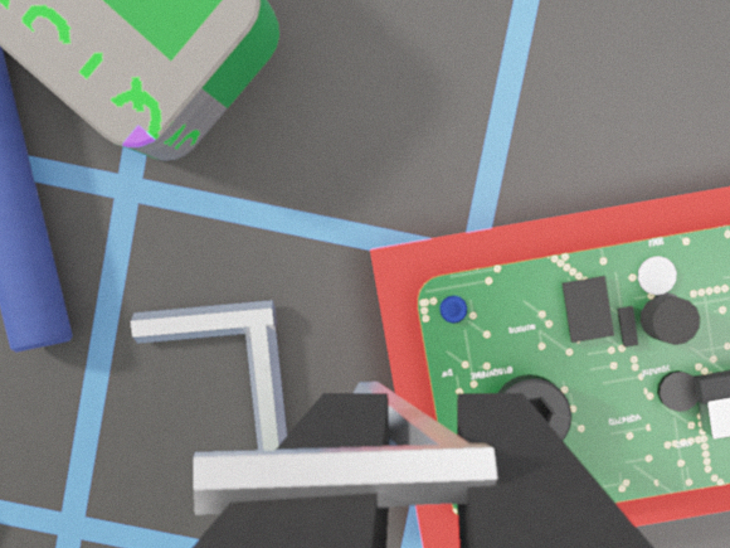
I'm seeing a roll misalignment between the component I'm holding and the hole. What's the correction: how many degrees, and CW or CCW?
10° CCW

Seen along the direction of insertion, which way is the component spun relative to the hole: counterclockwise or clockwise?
It's spun clockwise.

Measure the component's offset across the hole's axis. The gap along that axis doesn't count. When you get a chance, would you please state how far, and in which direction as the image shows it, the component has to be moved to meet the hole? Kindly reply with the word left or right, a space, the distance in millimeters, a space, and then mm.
right 24.5 mm

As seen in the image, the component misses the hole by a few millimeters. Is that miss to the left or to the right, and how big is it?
To the left, 24.5 mm

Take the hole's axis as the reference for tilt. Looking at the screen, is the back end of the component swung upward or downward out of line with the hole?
upward

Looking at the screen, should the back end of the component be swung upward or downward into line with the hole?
downward

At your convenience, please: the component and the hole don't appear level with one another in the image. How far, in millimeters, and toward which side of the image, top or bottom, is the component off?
Toward the top, 4.5 mm

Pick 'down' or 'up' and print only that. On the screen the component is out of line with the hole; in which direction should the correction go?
down

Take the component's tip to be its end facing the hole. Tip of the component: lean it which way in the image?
Right

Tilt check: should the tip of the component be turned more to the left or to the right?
right
